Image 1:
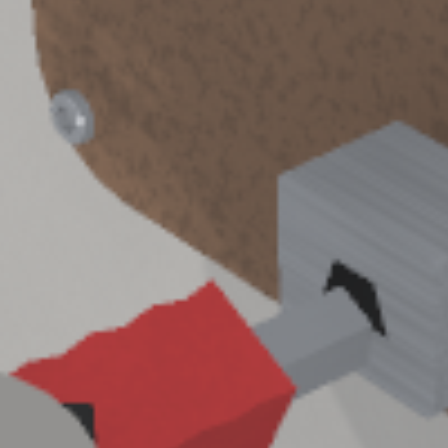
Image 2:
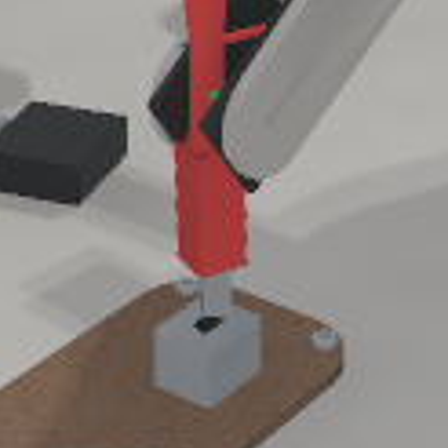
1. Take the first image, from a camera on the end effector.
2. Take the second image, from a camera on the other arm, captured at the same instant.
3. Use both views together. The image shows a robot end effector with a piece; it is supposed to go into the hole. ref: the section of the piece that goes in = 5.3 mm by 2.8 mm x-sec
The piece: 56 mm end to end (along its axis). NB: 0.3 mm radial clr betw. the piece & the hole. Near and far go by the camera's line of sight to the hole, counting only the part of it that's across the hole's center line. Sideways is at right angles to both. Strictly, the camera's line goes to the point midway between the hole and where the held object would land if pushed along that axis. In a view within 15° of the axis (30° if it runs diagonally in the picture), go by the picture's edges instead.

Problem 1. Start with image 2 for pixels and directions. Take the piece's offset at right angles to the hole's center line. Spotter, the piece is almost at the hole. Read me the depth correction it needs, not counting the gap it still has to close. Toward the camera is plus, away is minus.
+1 mm
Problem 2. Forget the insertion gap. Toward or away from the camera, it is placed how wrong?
Too far away from the camera
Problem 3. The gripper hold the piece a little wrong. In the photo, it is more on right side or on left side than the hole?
Right side
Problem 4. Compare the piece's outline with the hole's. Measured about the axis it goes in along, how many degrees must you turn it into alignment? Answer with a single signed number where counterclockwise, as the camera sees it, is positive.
+24 degrees
